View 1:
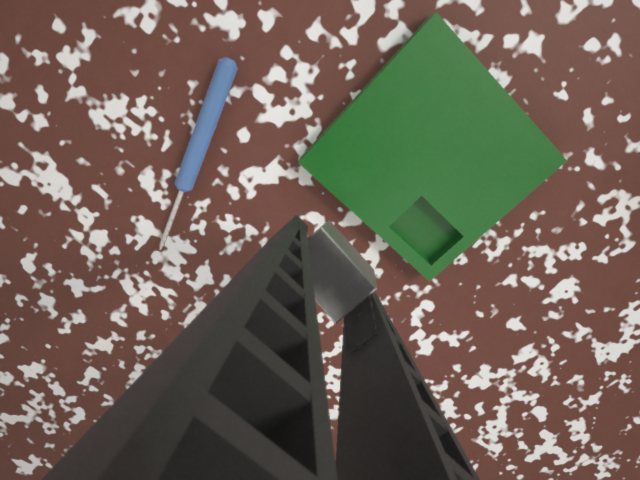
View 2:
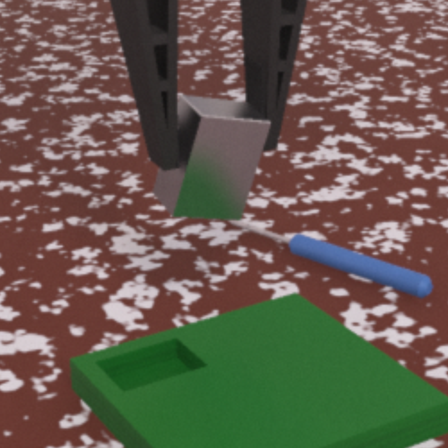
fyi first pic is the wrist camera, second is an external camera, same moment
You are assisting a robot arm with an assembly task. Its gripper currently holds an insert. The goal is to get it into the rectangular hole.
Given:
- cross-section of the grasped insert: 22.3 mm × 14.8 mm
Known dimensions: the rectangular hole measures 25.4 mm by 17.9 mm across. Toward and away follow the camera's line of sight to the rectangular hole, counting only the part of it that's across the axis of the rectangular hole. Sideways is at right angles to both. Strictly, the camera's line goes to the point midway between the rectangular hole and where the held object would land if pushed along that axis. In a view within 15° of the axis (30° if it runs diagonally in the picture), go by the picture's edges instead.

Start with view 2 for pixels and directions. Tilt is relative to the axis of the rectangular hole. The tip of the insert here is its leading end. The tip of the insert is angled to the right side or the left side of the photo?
It is angled to the left side.
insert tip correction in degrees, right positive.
17
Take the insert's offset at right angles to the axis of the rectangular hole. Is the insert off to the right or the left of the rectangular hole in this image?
The right
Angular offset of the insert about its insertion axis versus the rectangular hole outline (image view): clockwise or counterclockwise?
clockwise
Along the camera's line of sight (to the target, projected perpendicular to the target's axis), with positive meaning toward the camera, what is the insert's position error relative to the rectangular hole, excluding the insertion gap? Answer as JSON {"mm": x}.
{"mm": -34.8}
